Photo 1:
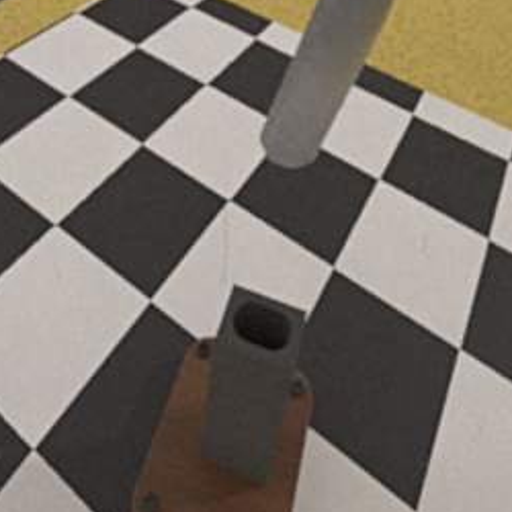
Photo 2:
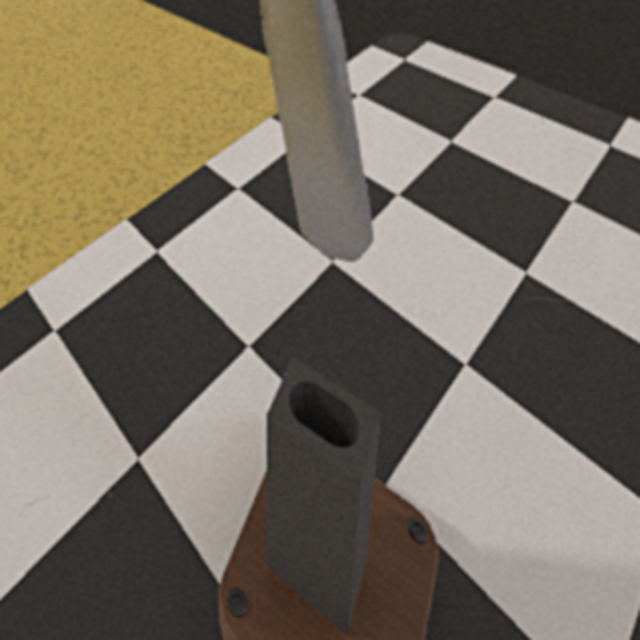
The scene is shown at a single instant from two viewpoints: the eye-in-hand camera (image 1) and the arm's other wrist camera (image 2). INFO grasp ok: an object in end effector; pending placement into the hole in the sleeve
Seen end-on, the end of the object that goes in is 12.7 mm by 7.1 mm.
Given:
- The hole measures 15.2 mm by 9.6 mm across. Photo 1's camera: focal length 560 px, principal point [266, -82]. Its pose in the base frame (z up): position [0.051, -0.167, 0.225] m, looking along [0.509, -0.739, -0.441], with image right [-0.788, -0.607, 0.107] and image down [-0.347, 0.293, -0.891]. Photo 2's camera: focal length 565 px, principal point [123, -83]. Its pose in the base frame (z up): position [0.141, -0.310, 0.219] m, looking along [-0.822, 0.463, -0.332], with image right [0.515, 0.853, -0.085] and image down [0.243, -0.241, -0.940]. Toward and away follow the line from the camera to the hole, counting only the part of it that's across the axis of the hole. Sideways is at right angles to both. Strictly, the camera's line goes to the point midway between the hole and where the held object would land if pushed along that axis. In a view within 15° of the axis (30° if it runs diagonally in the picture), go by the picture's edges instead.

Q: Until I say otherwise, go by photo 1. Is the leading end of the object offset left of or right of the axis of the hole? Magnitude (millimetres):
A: Left, 2.2 mm
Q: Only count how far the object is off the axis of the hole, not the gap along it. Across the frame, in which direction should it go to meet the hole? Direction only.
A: right
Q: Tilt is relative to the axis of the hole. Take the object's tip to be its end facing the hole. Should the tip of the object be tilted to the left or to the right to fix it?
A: The tip should be tilted to the right.
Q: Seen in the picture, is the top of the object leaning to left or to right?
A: right
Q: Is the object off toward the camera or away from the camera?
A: away from the camera
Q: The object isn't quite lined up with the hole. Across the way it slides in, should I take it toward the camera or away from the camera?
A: toward
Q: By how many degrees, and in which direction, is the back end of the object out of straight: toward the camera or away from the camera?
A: 2°, toward the camera
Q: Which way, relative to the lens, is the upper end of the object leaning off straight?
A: Toward the lens
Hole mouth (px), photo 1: [262, 325]
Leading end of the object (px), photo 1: [282, 156]
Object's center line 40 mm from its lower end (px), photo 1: [346, 20]
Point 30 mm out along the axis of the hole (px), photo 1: [275, 250]
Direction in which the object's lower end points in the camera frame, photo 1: [-0.28, 0.83, 0.49]
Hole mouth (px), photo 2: [323, 413]
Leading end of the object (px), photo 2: [339, 250]
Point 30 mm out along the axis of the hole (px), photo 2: [328, 317]
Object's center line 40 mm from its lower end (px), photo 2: [304, 49]
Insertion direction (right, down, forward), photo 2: [0.09, 0.94, 0.33]
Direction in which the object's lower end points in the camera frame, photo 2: [0.22, 0.95, 0.20]
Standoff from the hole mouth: 54.6 mm
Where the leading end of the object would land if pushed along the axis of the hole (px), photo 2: [328, 440]
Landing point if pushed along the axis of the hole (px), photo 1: [257, 304]
